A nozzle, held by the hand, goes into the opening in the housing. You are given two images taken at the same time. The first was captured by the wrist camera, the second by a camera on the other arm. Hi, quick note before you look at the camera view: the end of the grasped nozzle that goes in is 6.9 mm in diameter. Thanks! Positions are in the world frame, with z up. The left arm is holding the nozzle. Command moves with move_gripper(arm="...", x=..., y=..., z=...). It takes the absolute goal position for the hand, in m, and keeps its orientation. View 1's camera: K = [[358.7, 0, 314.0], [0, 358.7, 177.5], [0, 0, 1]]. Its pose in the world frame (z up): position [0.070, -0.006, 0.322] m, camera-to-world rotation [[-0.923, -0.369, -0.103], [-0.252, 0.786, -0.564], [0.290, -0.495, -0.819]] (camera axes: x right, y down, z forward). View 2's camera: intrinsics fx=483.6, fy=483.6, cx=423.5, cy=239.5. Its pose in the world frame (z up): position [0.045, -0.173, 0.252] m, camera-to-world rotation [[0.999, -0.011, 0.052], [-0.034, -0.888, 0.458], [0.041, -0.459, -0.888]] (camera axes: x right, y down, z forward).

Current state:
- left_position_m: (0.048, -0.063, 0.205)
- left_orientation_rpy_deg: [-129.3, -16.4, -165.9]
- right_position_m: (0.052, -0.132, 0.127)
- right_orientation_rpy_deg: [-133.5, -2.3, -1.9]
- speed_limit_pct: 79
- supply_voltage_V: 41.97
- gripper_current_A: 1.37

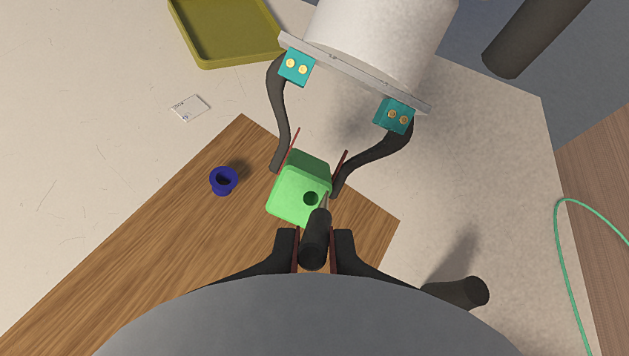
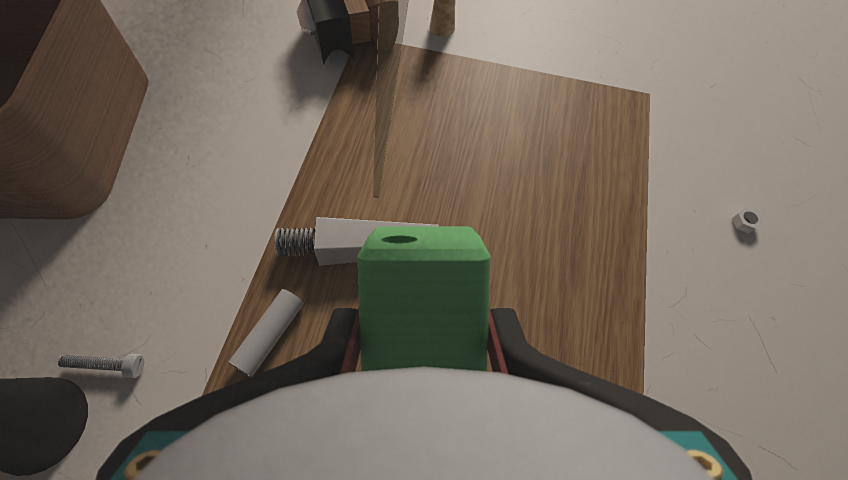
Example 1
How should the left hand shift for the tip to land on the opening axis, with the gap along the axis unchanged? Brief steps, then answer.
Now at (0.048, -0.063, 0.205)
Move by (0.005, 0.007, -0.009)
x: 0.048 + 0.005 = 0.053
y: -0.063 + 0.007 = -0.056
z: 0.205 - 0.009 = 0.196
=> move_gripper(arm="left", x=0.053, y=-0.056, z=0.196)
